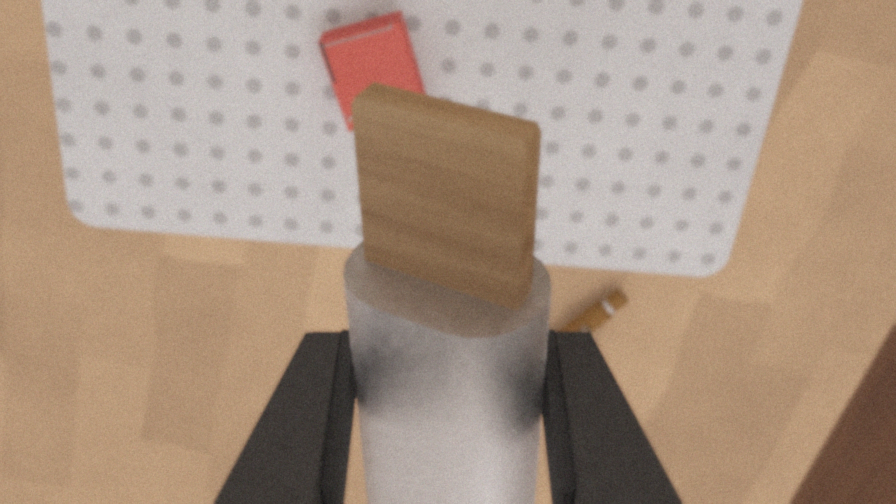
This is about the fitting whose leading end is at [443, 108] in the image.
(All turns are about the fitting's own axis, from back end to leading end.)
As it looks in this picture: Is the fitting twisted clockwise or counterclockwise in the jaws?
Clockwise
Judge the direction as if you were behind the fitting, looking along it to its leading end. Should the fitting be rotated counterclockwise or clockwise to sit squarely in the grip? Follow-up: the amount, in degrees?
28° clockwise
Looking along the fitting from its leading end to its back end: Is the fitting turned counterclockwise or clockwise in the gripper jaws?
Clockwise
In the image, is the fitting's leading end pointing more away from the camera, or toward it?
Toward
